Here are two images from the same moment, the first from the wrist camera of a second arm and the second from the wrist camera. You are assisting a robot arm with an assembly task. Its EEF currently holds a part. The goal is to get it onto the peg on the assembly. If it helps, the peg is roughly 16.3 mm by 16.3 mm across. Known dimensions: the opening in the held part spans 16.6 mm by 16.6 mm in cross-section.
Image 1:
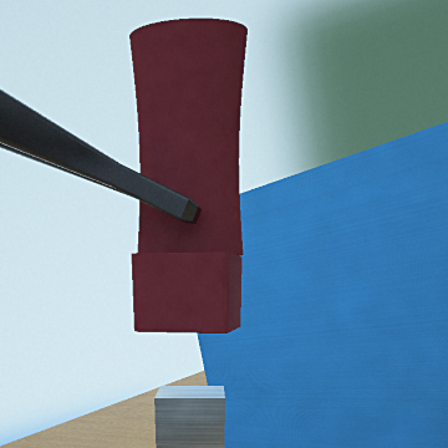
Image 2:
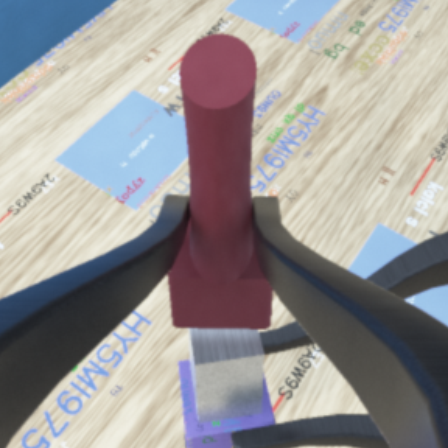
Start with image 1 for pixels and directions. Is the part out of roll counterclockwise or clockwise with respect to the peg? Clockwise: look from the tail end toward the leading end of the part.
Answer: clockwise
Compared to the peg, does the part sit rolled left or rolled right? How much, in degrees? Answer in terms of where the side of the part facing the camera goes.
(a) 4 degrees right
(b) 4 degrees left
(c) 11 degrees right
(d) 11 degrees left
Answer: d
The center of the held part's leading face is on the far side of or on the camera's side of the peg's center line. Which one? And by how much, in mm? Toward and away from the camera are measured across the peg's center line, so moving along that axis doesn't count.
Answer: 0 mm
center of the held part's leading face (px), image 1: [190, 329]
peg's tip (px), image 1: [191, 391]
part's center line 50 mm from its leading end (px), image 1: [188, 83]
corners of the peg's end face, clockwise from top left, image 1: [160, 385], [223, 385], [225, 397], [154, 397]
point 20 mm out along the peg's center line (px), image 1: [190, 306]
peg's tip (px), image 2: [224, 330]
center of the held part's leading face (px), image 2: [223, 290]
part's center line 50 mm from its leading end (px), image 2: [219, 109]
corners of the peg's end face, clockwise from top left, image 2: [186, 308], [250, 299], [264, 354], [194, 365]
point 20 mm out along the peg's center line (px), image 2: [222, 275]
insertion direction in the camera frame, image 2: [0.01, 0.78, 0.62]
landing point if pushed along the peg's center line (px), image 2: [223, 330]
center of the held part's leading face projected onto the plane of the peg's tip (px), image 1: [191, 391]
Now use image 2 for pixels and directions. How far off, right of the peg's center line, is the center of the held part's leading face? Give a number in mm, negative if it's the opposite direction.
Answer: 0
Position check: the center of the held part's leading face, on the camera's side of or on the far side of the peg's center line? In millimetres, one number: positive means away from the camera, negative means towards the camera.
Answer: 0
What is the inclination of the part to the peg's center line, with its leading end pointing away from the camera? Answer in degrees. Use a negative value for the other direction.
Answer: 0
